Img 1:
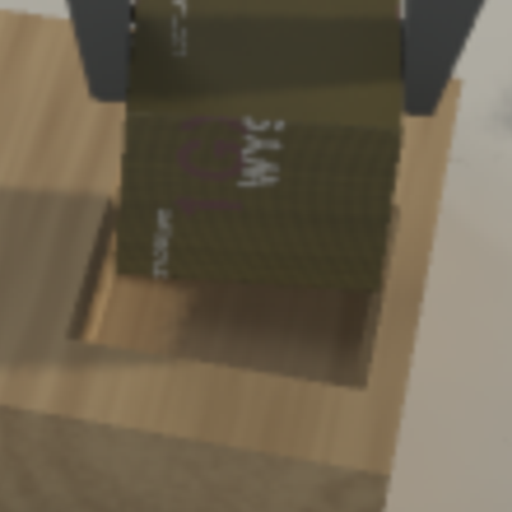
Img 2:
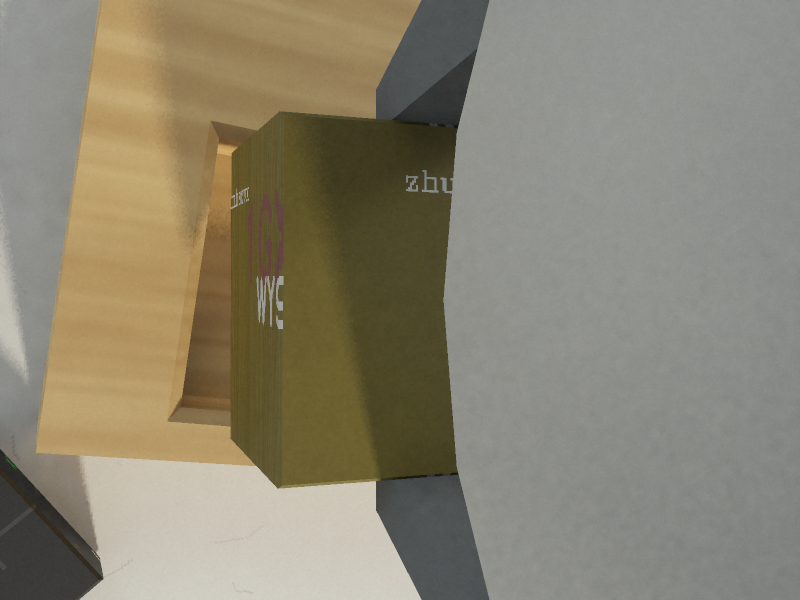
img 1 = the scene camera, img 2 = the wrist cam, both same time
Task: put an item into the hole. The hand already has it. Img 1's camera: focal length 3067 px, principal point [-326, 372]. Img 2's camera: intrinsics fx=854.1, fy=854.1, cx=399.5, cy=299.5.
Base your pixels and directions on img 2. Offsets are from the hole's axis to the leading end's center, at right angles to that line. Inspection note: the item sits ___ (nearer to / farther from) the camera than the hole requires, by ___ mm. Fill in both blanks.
Farther from, 0.7 mm
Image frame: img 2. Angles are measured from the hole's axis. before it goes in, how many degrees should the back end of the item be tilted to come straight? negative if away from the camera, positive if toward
-2°
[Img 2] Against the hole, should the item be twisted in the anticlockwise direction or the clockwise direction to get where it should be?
clockwise
